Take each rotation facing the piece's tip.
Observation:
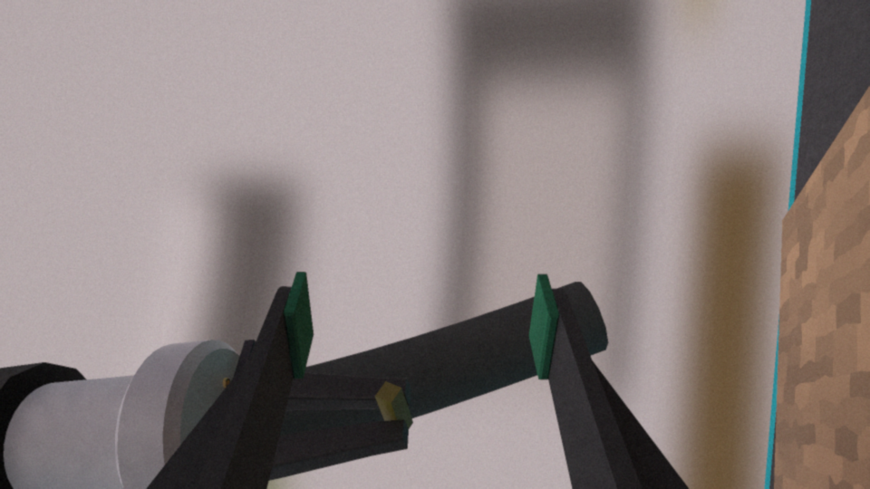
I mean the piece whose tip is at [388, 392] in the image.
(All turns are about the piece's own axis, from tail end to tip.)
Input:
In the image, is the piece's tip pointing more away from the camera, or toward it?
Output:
Toward
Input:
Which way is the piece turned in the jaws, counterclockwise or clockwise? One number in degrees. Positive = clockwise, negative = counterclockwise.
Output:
29
